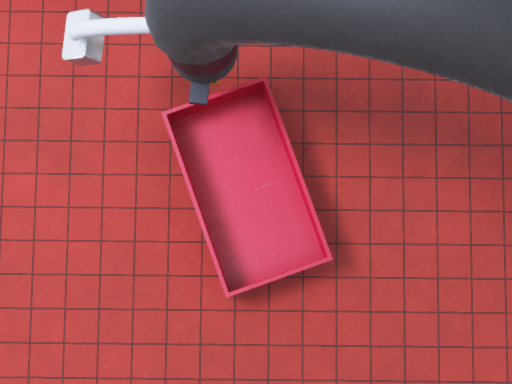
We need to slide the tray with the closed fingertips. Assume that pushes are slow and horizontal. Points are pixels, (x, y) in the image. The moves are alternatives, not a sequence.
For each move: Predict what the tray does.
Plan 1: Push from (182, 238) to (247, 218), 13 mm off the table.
It slides, and turns counterclockwise by about 20° (seen from above).
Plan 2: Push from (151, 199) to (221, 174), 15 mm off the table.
It slides, and turns clockwise by about 20° (seen from above).
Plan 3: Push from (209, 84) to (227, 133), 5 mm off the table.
It slides along with almost no turn.
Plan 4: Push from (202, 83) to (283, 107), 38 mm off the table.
It slides, and turns clockwise by about 25° (seen from above).
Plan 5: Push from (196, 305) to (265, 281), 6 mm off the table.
It slides, and turns counterclockwise by about 20° (seen from above).
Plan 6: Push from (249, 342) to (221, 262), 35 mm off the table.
It slides, and turns clockwise by about 10° (seen from above).
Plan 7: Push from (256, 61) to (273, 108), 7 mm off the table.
It slides, and turns clockwise by about 10° (seen from above).
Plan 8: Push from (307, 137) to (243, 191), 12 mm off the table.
It slides along with almost no turn.
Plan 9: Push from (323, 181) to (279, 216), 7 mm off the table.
It slides, and turns clockwise by about 25° (seen from above).
